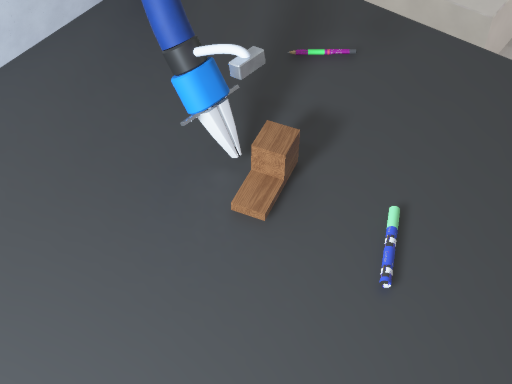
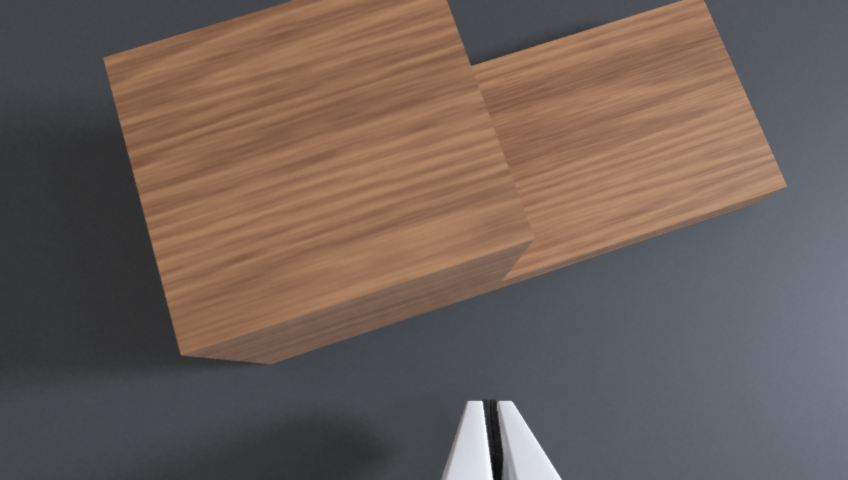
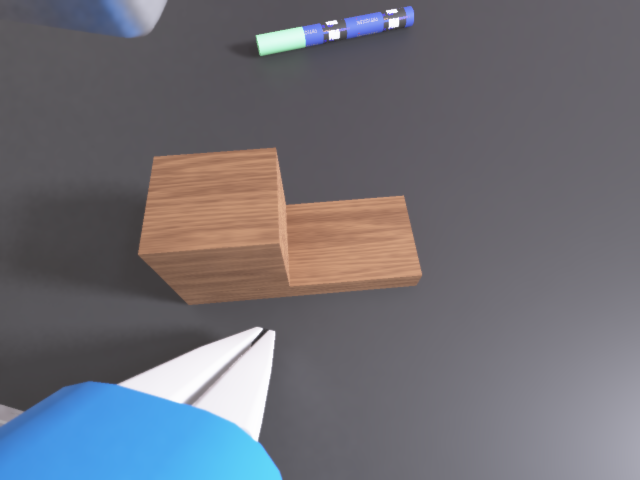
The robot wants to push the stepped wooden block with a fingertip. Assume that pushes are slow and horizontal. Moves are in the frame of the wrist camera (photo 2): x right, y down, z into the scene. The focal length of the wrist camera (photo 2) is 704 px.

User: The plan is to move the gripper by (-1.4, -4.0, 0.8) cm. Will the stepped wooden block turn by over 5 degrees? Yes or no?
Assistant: No
